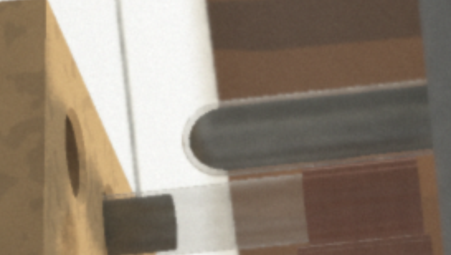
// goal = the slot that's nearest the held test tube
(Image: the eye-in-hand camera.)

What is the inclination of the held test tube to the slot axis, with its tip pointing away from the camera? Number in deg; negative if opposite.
0
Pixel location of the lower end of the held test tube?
(182, 143)
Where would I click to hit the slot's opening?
(76, 156)
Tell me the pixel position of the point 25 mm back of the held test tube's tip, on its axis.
(405, 119)
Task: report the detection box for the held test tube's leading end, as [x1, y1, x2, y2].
[179, 126, 185, 160]
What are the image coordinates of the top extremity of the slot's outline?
(71, 113)
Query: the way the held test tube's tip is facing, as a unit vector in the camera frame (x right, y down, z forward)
[-0.99, 0.11, 0.04]
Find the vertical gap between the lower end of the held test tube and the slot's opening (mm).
11.9 mm
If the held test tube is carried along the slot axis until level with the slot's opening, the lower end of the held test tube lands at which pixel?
(77, 154)
